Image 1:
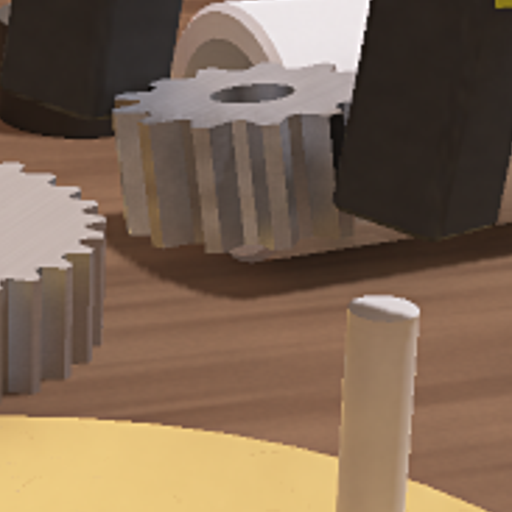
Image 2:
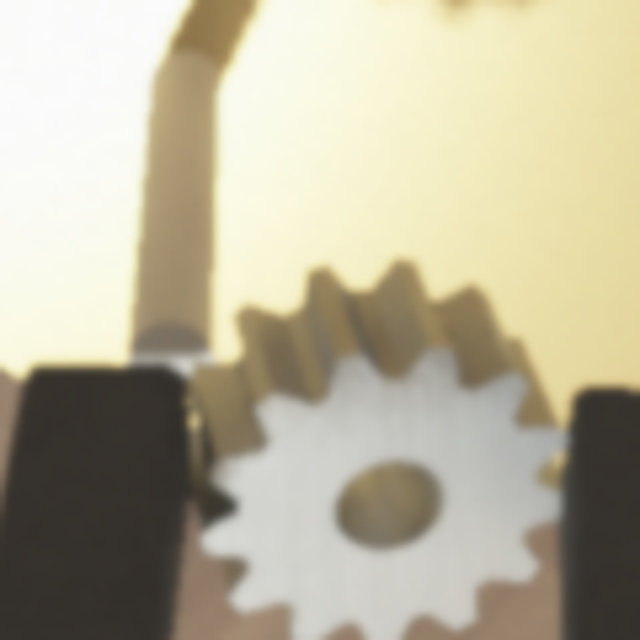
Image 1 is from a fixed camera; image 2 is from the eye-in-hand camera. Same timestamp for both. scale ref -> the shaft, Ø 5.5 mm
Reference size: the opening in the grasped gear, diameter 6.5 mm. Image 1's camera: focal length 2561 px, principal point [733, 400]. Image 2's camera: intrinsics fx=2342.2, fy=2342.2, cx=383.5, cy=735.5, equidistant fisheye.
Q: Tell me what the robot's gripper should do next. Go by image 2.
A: Tilt the grasped gear's back end 9.1° left, pivoting on its leading end. Shift the grasped gear 11.3 mm left. Then slide it straight on.
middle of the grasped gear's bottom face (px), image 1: [265, 213]
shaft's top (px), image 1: [383, 308]
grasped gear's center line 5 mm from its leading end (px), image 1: [258, 151]
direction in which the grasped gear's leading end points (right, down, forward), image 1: [0.04, 0.94, 0.35]
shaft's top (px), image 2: [170, 359]
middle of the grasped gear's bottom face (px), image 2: [357, 409]
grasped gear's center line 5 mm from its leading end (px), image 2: [373, 458]
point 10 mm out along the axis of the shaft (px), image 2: [165, 458]
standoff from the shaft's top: 5.1 mm
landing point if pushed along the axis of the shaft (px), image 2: [354, 360]
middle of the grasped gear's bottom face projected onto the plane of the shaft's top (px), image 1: [262, 273]
